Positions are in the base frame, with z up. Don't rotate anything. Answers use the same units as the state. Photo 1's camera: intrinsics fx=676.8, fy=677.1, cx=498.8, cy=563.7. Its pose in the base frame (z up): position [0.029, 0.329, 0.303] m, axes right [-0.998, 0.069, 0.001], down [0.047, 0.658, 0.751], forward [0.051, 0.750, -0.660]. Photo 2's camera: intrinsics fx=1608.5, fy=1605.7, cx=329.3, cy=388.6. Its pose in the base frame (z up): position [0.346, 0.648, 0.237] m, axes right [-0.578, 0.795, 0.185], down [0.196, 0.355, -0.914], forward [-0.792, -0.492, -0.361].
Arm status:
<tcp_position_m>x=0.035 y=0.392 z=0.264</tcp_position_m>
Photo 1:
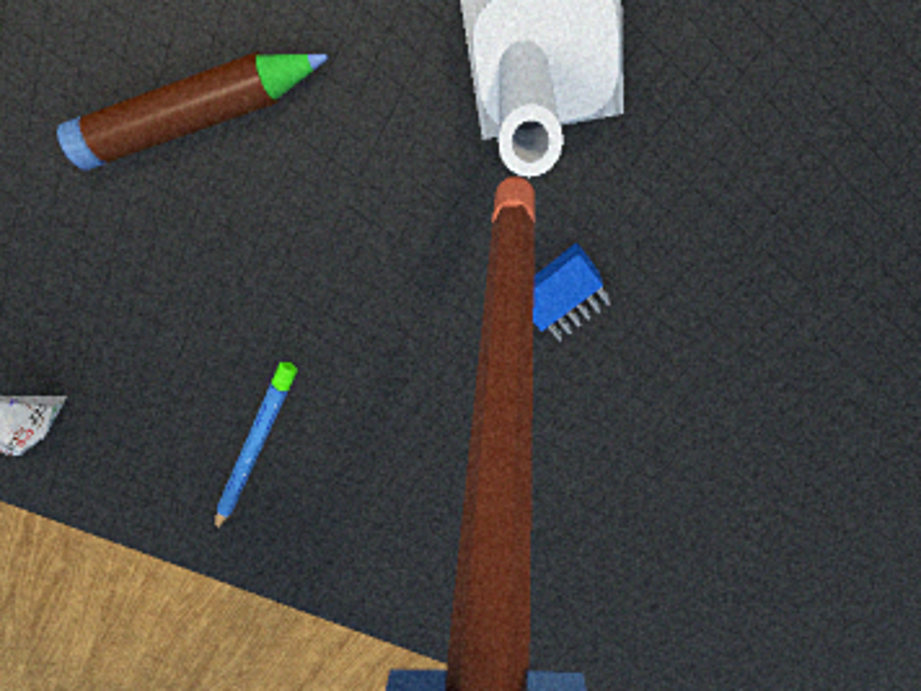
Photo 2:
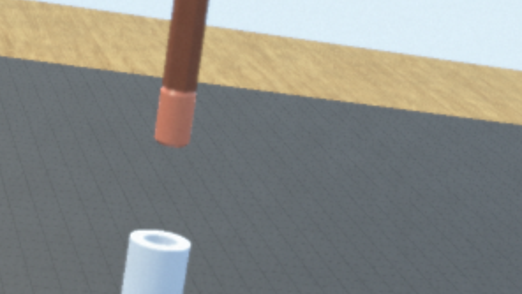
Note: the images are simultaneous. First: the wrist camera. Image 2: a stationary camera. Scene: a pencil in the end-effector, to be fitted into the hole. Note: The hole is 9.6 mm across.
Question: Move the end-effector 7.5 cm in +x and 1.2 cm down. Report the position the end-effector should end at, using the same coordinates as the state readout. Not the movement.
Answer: x=0.110 y=0.392 z=0.252
